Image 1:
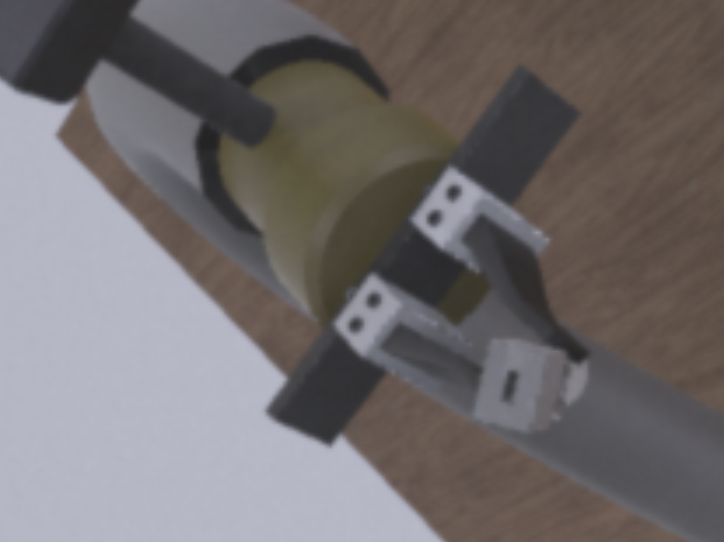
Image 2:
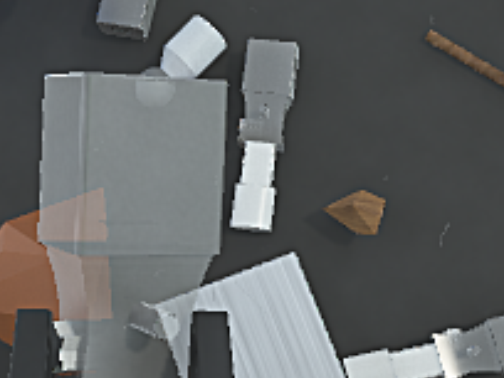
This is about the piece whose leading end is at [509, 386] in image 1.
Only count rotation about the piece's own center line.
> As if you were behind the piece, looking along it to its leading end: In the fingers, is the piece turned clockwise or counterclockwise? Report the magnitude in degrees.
24° clockwise
